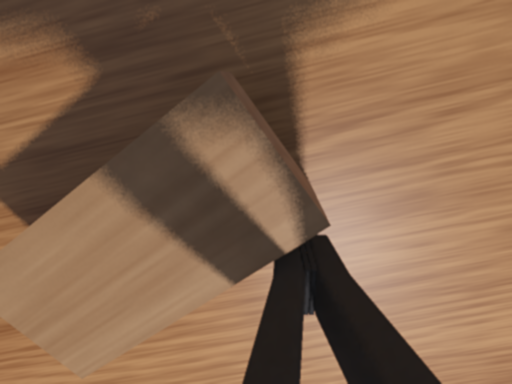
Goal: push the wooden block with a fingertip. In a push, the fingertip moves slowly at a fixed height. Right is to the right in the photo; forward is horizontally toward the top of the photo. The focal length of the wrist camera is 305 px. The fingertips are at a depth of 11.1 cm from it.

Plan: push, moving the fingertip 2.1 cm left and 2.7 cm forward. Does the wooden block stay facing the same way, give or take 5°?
No

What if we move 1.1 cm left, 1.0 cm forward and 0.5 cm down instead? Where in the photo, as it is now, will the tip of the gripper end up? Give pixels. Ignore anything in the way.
(270, 224)

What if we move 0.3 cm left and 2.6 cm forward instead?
(296, 188)
